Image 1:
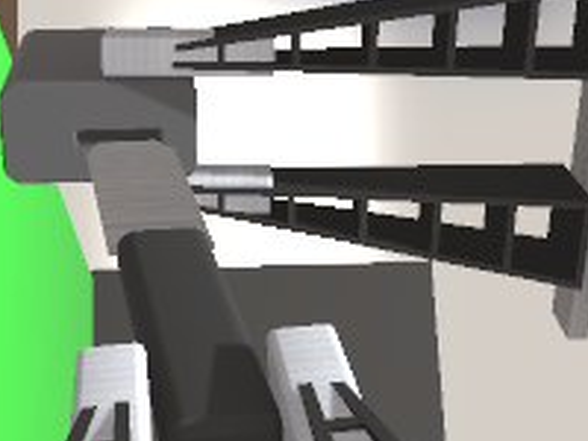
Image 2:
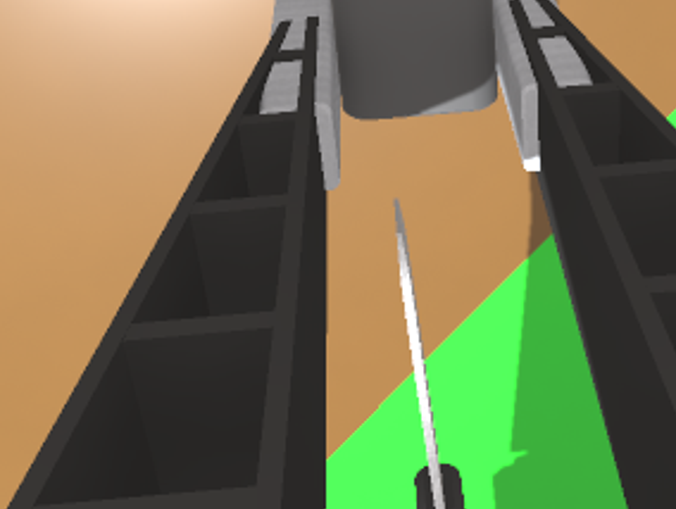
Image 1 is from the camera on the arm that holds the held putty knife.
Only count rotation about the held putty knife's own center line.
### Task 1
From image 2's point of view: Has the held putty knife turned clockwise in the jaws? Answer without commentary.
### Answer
no
